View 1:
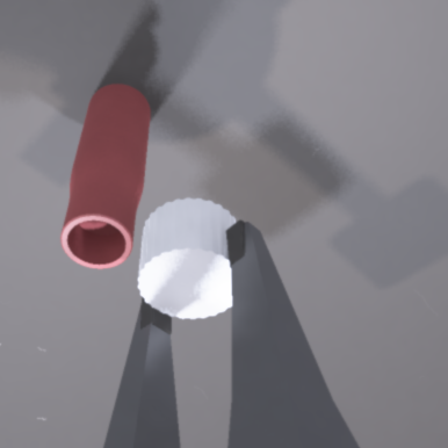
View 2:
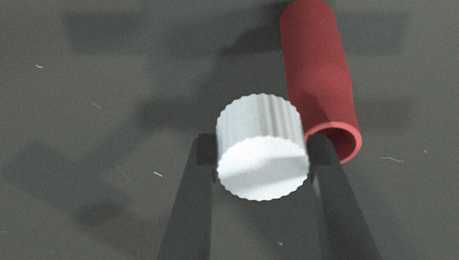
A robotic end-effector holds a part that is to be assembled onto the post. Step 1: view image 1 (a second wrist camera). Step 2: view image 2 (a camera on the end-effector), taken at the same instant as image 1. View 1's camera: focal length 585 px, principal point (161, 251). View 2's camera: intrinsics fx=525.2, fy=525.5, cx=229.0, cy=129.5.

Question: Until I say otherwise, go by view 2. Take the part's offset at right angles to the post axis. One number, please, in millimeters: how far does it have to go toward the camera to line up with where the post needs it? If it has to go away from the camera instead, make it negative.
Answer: -18.9 mm
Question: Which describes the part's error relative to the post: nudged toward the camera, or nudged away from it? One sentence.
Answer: It's nudged toward the camera.
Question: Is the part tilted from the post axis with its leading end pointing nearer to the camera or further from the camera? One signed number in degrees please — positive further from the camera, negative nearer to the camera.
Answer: 1
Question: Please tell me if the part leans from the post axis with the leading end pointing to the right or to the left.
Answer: left
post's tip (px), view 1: (96, 243)
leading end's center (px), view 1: (191, 235)
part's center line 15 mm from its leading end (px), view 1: (190, 273)
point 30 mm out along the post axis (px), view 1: (83, 317)
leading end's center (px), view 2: (258, 126)
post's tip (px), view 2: (330, 145)
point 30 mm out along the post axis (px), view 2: (343, 214)
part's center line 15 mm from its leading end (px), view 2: (262, 159)
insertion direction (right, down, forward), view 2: [0.01, -0.69, 0.73]
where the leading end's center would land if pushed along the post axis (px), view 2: (257, 114)
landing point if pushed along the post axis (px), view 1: (190, 221)
